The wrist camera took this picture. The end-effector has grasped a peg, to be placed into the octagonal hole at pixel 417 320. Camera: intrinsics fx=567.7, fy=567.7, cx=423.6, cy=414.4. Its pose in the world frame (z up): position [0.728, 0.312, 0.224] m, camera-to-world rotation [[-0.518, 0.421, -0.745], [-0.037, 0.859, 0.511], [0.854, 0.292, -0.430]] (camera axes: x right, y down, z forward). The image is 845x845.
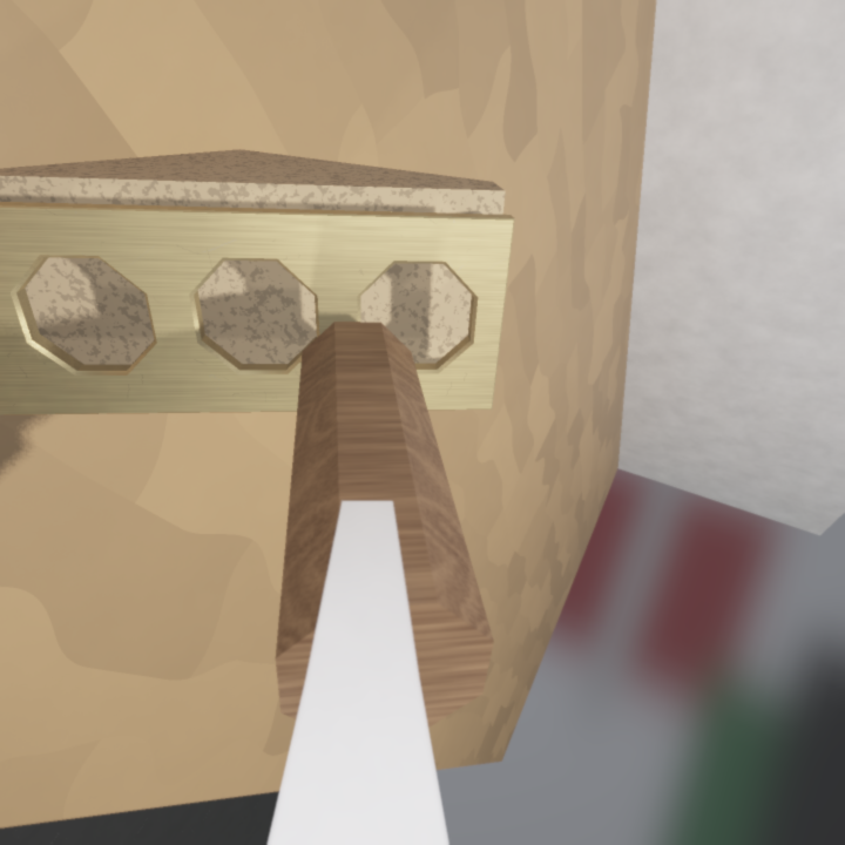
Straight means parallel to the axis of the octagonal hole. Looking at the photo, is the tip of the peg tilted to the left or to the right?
To the left.

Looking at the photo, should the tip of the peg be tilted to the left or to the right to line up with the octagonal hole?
To the right.

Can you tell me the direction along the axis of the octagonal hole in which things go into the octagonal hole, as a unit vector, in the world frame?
[-0.80, 0.01, -0.60]

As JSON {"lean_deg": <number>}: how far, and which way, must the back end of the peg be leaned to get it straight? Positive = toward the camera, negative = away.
{"lean_deg": 2}

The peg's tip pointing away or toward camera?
toward

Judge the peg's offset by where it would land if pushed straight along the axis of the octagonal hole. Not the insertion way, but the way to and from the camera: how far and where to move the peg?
9.8 mm closer to the camera

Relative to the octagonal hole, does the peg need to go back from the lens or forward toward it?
Forward toward the lens, 9.8 mm.

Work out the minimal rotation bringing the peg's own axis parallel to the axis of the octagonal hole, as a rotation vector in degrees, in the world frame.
[1, 3, -1]

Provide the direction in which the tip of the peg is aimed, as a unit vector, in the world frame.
[-0.77, -0.02, -0.64]
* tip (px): x=357, y=371
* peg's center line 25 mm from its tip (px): x=361, y=418
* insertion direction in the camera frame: [-0.10, -0.50, 0.86]
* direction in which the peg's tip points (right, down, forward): [-0.14, -0.53, 0.84]
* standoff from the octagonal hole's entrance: 9.5 mm
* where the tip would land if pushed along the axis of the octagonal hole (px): x=357, y=357
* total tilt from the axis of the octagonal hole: 3°
